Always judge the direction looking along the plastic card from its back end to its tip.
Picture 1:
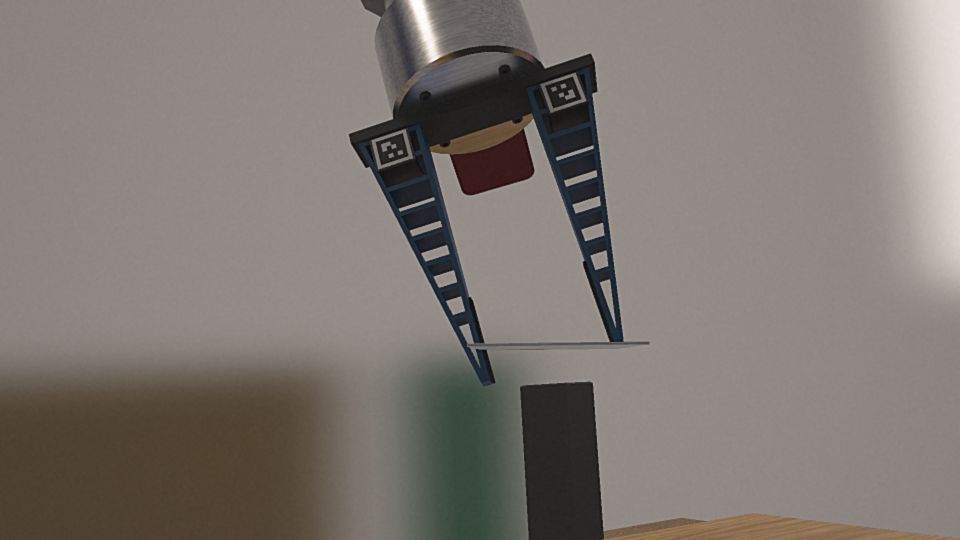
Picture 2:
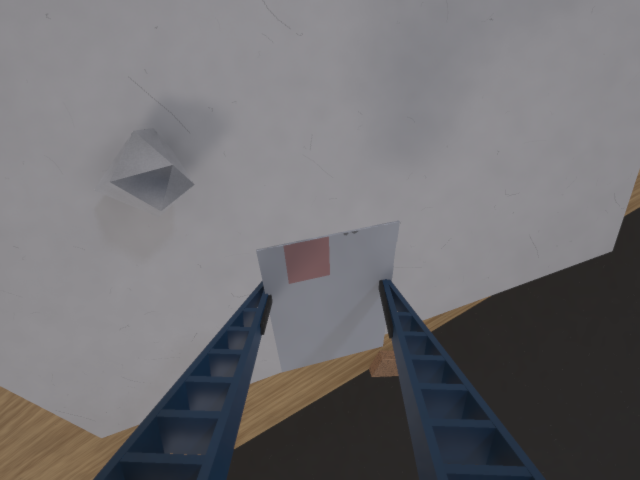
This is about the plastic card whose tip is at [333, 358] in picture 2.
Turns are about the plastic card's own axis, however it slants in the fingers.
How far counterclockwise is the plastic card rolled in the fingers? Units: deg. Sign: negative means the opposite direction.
16
